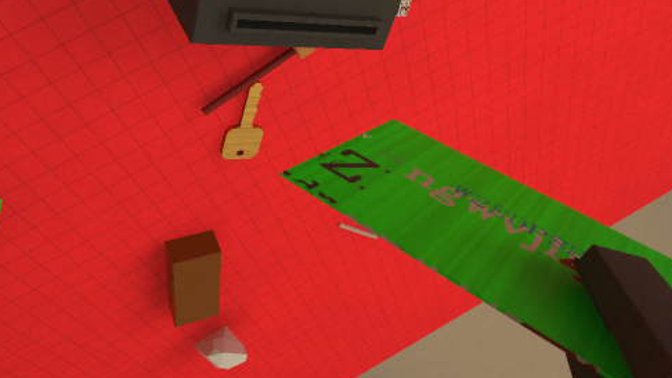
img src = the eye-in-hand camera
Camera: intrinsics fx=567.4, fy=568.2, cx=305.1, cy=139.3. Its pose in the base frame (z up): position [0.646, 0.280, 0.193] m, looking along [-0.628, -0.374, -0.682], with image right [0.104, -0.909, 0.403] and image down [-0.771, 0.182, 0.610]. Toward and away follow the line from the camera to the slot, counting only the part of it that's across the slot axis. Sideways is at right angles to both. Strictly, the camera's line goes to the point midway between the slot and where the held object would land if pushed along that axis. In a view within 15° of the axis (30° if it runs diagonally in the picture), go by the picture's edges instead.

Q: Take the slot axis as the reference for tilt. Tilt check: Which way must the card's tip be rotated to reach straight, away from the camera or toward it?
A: The tip must be rotated 17° away from the camera.

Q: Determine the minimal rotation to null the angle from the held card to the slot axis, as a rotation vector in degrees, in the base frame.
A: [-27, -1, 0]

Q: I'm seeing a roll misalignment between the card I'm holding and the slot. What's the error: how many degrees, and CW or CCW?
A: 3° CW

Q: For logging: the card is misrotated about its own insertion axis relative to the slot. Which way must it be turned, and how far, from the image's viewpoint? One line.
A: counterclockwise 3 degrees

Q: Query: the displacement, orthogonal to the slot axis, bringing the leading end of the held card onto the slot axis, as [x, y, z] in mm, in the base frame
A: [-2.3, -19.5, 0.0]

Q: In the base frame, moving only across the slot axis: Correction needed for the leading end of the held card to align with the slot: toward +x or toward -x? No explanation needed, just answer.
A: -x

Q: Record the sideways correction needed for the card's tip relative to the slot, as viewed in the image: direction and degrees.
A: Right, 22°

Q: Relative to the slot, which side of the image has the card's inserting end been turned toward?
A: Left

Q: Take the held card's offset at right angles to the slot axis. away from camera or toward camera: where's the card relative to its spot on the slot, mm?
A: toward camera, 13.9 mm

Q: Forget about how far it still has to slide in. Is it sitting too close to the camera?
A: Yes

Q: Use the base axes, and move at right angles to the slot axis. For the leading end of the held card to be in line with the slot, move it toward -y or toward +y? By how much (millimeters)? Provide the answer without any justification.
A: -y, 19.5 mm

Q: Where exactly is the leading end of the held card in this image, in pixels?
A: x=344, y=143

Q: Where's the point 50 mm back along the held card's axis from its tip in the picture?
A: x=525, y=243

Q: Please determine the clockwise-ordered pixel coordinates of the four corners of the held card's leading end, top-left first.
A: x=284, y=170, x=390, y=119, x=389, y=122, x=283, y=173

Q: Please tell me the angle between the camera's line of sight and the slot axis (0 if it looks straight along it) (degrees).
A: 38°

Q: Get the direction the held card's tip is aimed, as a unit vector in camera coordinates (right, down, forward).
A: [-0.78, -0.44, 0.45]

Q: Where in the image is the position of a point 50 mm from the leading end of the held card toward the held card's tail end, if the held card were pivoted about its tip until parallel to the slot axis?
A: x=455, y=295

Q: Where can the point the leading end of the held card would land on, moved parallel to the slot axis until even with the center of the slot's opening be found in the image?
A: x=260, y=27

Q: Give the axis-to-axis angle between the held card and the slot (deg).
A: 27°
